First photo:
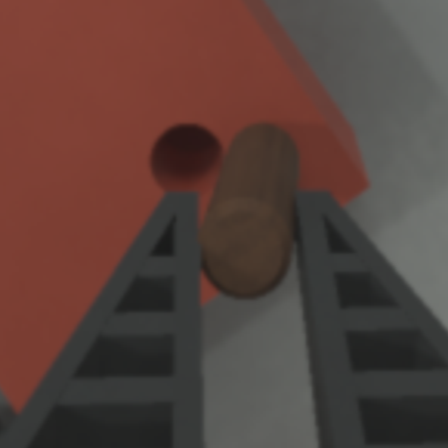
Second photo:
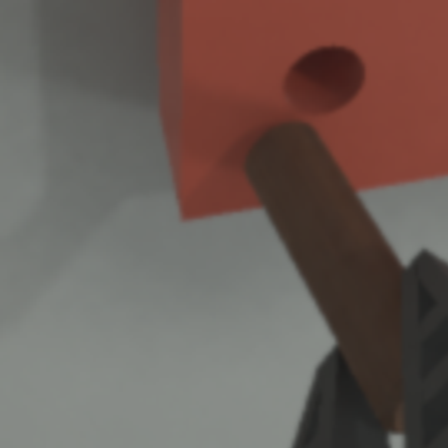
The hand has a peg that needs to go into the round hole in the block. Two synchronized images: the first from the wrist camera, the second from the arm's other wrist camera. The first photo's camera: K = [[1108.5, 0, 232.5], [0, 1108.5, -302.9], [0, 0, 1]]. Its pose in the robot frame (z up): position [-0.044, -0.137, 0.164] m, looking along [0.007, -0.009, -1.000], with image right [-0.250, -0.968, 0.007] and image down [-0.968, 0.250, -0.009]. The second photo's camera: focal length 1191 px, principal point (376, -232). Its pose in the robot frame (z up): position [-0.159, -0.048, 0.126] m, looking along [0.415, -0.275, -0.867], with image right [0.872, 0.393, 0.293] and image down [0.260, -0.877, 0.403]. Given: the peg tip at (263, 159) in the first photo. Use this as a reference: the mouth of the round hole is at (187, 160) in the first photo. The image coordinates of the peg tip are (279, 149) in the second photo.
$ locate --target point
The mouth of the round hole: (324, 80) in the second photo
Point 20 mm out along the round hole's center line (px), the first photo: (181, 235)
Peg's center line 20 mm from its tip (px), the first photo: (253, 205)
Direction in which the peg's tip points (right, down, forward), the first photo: [0.08, 0.16, 0.98]
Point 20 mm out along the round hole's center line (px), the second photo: (376, 208)
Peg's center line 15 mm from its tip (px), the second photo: (335, 243)
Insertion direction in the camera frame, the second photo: [-0.29, -0.40, 0.87]
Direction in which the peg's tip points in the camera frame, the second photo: [-0.45, -0.40, 0.80]
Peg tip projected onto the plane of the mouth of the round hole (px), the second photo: (277, 145)
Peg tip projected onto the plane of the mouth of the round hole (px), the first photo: (263, 156)
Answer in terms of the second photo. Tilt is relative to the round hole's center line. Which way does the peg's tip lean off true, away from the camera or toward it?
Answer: Toward
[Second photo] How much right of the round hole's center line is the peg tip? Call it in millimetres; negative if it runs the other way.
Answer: -7
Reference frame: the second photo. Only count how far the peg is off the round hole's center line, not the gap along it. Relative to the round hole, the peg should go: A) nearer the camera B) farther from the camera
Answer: A
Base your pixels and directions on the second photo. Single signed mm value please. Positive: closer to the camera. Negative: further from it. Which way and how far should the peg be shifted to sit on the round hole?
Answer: 6
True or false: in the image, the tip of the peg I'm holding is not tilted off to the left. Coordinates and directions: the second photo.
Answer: False
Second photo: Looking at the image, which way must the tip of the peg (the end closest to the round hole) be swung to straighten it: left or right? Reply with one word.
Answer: right
